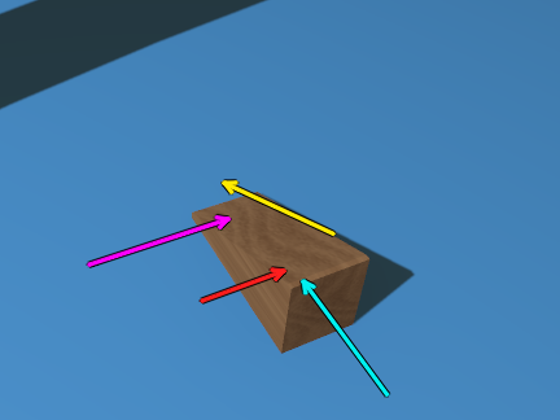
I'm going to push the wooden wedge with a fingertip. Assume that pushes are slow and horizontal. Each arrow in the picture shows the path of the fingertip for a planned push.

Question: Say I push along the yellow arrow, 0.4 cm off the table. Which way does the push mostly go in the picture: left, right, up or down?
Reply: left

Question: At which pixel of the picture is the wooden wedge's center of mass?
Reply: (283, 265)

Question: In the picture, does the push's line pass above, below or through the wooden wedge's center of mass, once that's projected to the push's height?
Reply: Above it

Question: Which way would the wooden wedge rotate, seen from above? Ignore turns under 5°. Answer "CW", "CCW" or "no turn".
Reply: CCW
